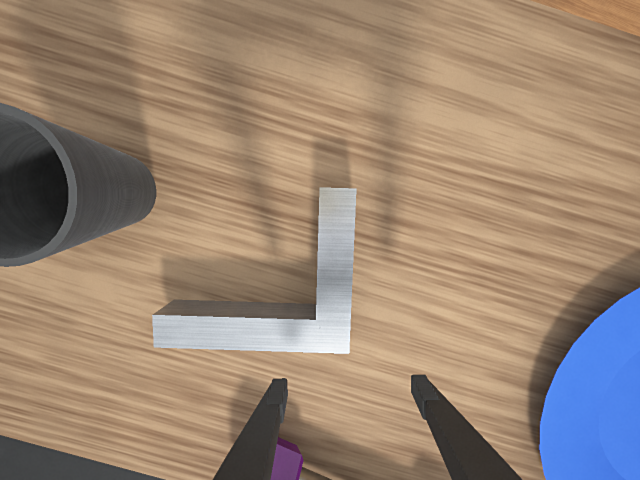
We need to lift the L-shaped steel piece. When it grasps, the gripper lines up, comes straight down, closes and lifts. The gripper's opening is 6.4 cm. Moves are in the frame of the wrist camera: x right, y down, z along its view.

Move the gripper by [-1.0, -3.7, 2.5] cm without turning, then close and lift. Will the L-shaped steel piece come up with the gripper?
No.
